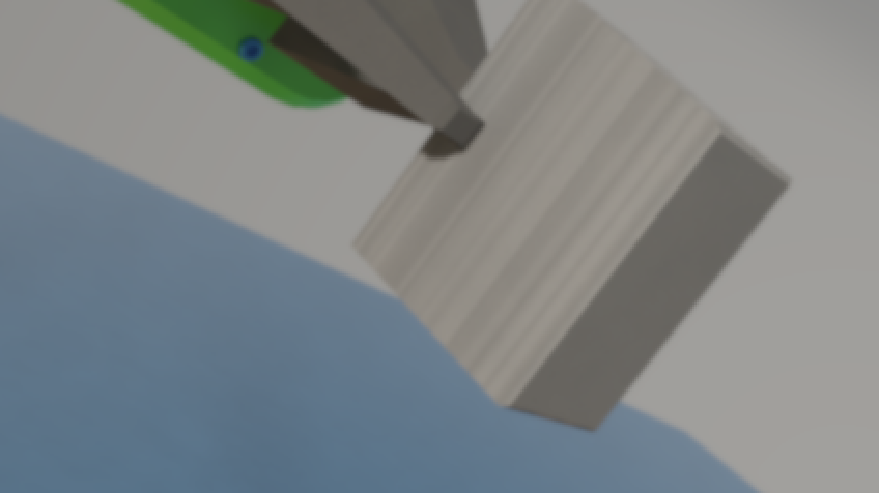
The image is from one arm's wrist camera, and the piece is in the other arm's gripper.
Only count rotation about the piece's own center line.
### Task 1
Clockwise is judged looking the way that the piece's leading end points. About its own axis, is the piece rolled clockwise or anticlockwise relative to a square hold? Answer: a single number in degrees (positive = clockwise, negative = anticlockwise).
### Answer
5.2
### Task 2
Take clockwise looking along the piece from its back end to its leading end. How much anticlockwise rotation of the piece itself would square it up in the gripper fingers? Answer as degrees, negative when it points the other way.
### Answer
5.2
